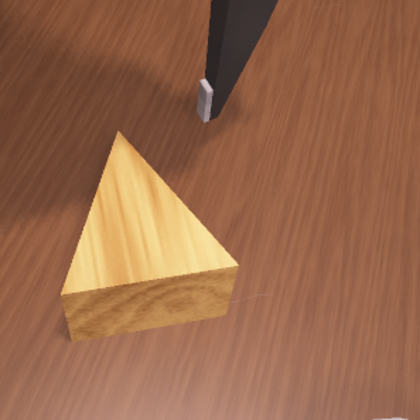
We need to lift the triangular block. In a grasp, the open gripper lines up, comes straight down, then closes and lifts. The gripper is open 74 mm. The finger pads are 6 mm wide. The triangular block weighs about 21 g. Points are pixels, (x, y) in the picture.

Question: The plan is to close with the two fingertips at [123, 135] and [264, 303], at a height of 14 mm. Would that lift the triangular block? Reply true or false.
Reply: false
